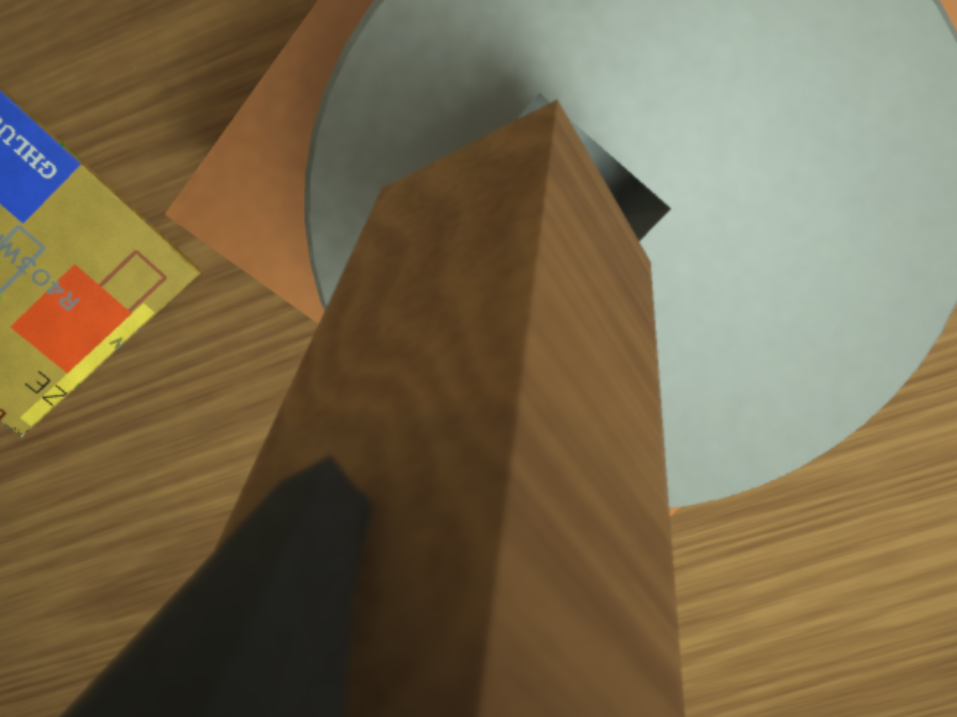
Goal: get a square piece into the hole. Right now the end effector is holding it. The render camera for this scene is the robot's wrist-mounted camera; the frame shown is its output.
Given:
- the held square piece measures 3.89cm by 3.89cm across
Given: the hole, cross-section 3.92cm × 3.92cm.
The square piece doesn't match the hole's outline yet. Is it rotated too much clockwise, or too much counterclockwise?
It's rotated too much clockwise.
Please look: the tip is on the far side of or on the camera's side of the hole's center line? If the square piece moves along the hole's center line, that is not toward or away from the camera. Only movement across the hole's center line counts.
camera's side
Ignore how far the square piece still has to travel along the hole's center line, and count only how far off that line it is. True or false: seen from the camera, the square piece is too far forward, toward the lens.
True
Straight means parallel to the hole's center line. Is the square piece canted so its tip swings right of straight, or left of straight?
Right
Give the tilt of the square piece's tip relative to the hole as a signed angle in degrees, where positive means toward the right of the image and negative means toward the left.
+5°
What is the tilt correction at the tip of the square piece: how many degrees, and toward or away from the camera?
13° away from the camera
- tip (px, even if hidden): [518, 222]
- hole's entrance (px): [548, 217]
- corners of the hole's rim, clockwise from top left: [539, 92], [671, 208], [555, 327], [425, 225]
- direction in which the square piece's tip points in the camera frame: [0.08, -0.59, 0.80]
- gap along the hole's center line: 21.1 mm
